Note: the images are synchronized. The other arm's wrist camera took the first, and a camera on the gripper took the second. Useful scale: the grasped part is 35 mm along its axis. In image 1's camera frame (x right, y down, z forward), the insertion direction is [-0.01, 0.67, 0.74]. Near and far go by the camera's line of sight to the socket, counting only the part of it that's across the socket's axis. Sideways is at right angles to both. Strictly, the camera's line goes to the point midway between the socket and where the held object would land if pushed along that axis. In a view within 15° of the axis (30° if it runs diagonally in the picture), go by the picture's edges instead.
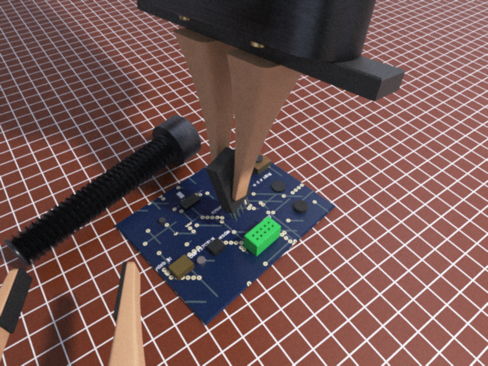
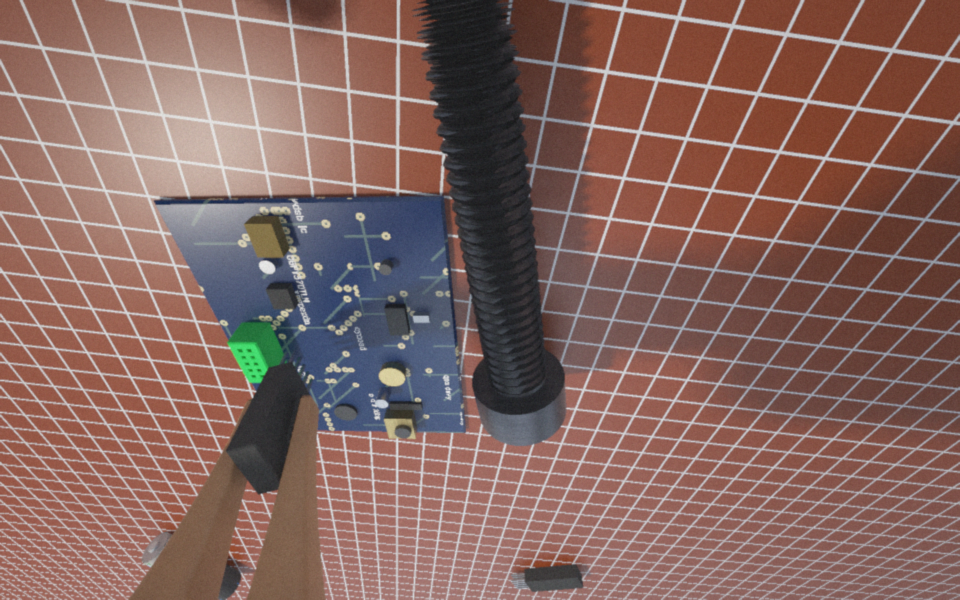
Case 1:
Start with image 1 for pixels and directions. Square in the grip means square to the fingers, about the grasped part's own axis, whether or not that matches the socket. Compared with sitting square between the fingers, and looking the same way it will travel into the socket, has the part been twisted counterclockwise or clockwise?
counterclockwise
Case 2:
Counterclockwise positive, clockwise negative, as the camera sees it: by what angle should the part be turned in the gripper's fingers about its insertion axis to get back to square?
-10°
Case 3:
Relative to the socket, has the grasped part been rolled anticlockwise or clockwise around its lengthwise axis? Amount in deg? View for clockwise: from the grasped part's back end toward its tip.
Anticlockwise, 10°
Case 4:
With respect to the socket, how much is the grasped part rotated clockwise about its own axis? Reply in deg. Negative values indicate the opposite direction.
-10
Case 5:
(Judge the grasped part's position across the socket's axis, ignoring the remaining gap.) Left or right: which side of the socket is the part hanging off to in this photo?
left
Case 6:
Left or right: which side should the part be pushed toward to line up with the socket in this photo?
right
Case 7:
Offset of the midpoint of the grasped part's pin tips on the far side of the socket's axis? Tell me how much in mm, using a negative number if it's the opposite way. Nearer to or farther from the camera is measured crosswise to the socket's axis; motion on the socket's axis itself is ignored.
9.2
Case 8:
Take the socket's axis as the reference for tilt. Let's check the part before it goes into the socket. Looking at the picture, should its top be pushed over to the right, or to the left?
Right
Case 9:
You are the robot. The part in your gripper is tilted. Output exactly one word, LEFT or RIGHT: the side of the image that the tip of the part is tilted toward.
RIGHT
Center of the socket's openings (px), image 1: (262, 230)
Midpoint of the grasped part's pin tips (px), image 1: (240, 211)
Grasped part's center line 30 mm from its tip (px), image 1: (224, 167)
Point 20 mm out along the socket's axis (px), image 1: (265, 202)
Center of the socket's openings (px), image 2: (251, 364)
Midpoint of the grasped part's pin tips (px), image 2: (299, 366)
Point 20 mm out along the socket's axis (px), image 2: (212, 425)
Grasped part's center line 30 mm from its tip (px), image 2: (263, 453)
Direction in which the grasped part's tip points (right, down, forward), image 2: [-0.12, -0.48, 0.87]
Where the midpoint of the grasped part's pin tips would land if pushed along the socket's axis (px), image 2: (301, 363)
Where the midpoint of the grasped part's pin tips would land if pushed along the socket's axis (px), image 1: (240, 213)
